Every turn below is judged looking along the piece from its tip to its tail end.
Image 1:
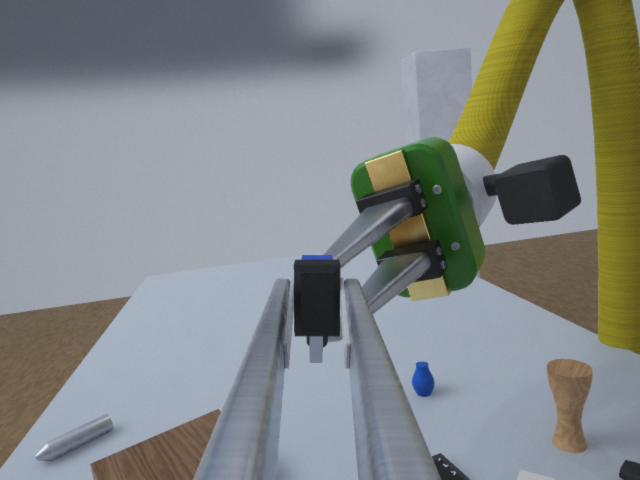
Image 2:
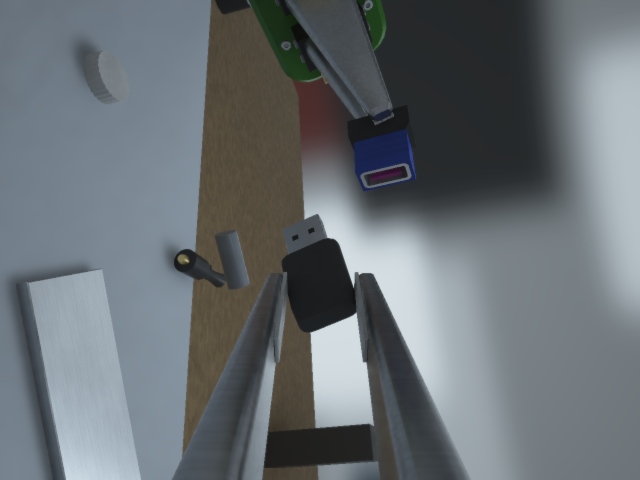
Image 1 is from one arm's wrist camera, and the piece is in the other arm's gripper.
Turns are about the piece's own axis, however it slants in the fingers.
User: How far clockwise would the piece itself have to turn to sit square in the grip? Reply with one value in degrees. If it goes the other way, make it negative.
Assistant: -21.6

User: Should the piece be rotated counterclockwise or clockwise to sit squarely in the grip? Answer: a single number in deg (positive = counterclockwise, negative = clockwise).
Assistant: 21.6
